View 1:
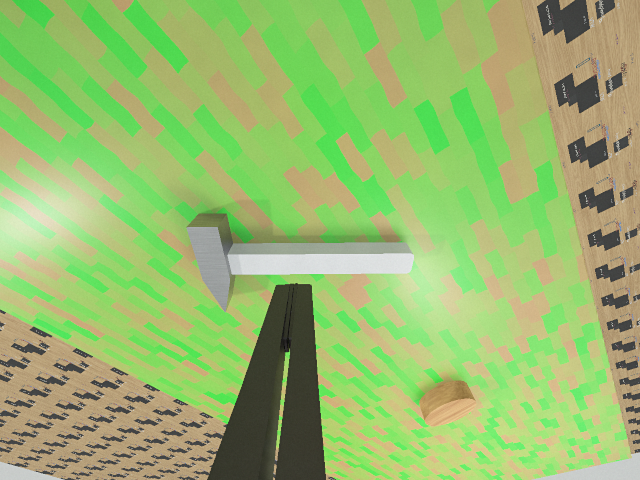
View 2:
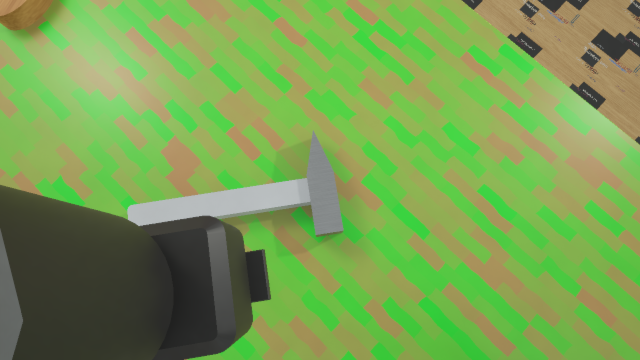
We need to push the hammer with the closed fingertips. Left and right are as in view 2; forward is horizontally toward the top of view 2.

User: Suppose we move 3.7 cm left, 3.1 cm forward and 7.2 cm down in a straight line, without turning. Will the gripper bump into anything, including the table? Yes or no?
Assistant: No
